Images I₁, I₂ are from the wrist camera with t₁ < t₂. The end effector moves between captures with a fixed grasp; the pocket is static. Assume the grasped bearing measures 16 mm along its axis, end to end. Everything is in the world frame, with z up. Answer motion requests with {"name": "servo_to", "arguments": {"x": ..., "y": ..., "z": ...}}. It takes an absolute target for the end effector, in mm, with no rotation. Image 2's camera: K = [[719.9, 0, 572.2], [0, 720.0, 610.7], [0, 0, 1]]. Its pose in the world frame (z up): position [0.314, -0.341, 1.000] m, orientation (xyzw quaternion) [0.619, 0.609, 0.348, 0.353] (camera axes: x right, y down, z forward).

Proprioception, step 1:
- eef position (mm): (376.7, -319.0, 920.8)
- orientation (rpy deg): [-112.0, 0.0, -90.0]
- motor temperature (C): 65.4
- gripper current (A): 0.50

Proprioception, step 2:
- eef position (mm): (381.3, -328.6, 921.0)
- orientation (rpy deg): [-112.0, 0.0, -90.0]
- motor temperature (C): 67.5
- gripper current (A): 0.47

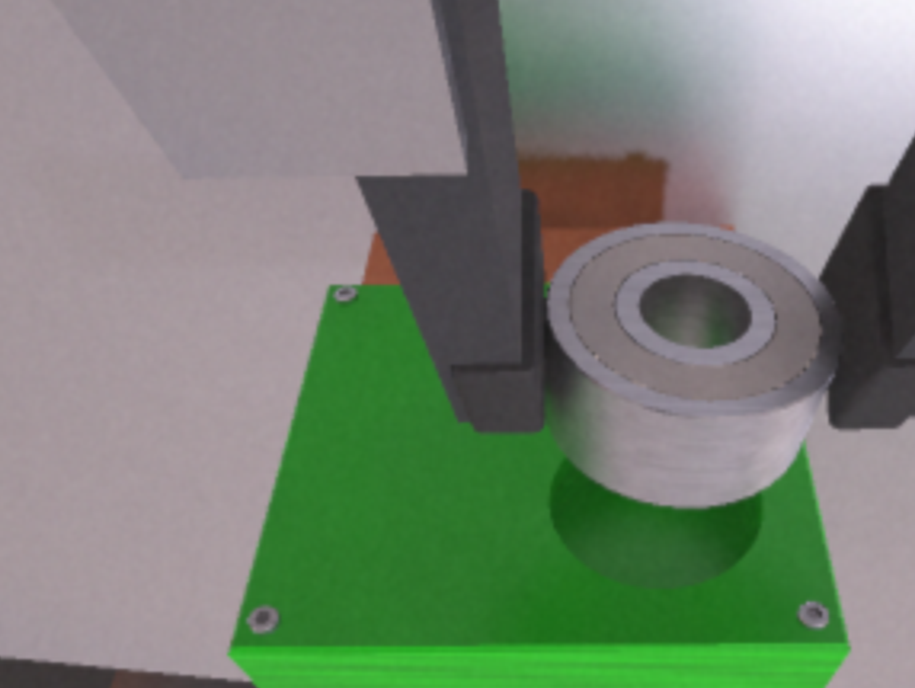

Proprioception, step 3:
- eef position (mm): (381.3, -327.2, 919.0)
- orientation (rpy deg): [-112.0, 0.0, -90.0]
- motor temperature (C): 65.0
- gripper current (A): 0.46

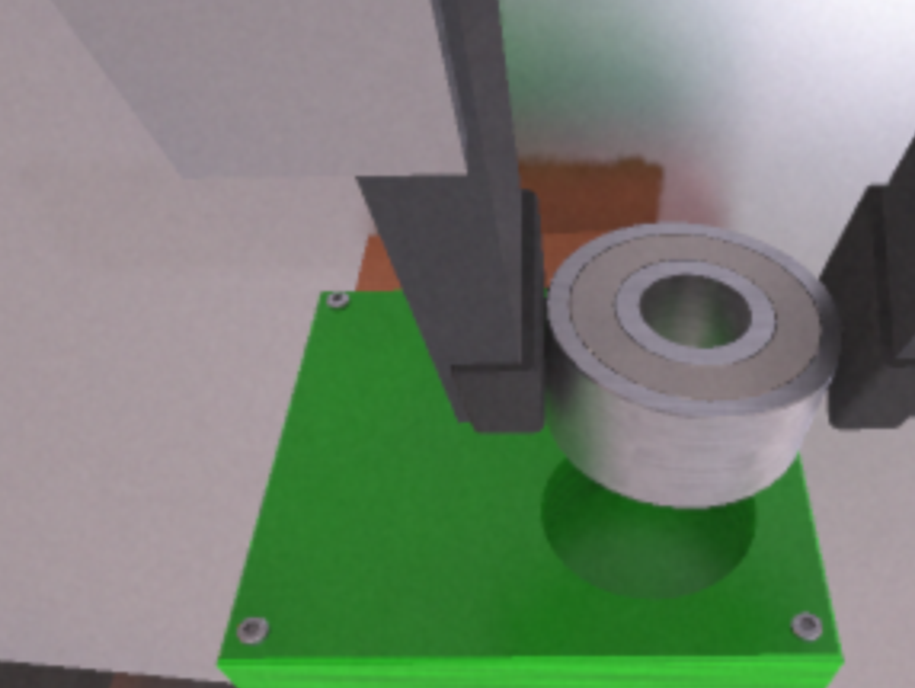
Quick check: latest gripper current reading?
0.46 A

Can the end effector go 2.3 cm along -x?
{"name": "servo_to", "arguments": {"x": 358.3, "y": -327.2, "z": 919.0}}

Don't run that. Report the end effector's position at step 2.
(381.3, -328.6, 921.0)
